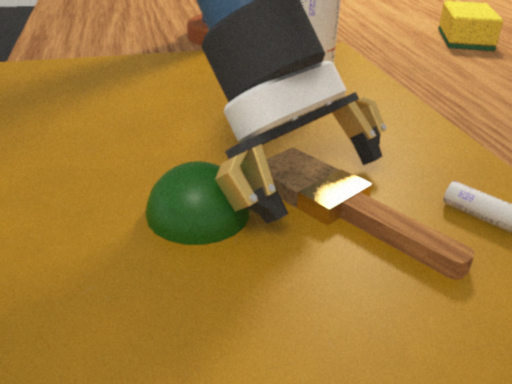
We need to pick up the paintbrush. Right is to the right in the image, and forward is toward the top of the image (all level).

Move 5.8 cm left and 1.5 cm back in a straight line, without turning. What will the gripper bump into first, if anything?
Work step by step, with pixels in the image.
Path of the gripper's tip: [329, 187] to [240, 197]
Height above the table: 1.1 cm to 1.1 cm
After 0.6 cm, a finger hits the dome at [225, 202].
Answer: The dome
